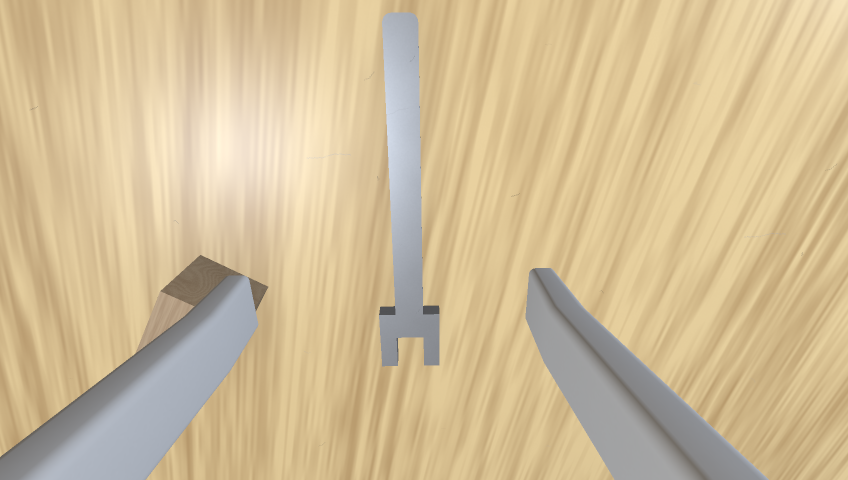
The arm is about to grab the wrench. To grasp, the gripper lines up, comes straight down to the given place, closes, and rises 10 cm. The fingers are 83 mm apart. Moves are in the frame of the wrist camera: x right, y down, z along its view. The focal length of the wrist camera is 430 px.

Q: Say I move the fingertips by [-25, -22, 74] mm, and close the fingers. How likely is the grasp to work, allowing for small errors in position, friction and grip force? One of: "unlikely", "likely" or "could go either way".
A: likely

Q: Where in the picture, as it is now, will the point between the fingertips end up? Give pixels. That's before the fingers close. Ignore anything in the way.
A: [349, 232]

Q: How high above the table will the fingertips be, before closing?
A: 4 mm

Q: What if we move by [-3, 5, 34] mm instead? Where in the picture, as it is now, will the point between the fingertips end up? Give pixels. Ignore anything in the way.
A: [388, 301]

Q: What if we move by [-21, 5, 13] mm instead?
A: [331, 308]
